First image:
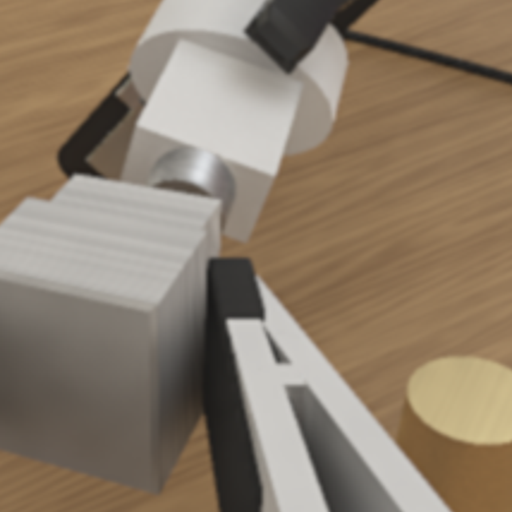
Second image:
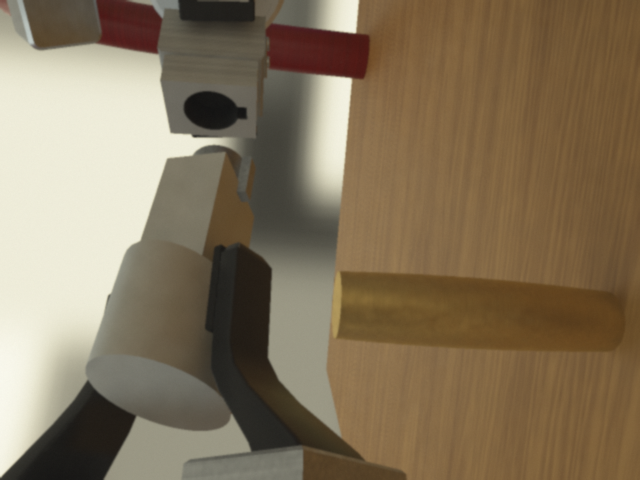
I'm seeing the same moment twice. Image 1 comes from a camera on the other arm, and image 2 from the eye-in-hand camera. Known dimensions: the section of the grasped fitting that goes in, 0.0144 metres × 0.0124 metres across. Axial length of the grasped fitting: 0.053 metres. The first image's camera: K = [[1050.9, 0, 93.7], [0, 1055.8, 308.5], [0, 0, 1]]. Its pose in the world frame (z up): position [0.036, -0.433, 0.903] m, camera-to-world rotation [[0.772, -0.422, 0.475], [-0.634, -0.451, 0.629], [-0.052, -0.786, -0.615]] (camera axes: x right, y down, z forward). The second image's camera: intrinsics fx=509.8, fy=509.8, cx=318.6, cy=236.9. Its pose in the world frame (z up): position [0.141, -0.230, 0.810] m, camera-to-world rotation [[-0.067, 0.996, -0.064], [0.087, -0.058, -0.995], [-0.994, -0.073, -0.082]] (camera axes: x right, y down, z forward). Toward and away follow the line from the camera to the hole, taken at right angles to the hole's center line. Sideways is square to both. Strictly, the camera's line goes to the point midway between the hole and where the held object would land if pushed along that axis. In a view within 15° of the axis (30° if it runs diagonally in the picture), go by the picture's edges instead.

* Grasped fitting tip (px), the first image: (180, 216)
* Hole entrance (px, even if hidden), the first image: (147, 267)
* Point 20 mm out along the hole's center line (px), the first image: (202, 191)
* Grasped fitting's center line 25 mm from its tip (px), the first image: (218, 123)
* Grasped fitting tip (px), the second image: (219, 164)
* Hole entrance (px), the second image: (211, 111)
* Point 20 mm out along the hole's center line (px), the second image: (204, 177)
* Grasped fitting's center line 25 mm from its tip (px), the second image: (197, 255)
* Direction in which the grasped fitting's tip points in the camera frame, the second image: [0.05, -0.79, 0.61]
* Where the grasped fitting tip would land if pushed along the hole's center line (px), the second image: (224, 105)
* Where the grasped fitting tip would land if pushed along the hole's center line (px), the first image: (129, 285)
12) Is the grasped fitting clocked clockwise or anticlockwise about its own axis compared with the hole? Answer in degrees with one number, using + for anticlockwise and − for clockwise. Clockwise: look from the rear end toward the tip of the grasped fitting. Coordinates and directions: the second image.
17
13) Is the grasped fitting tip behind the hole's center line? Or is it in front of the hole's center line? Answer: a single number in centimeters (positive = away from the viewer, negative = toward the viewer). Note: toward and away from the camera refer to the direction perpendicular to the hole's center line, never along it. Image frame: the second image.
-0.3
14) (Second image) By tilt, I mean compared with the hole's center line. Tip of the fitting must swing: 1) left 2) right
1
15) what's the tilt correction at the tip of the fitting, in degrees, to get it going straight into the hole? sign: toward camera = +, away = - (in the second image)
+6°
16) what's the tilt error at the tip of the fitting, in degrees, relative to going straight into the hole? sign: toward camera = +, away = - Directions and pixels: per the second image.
-6°
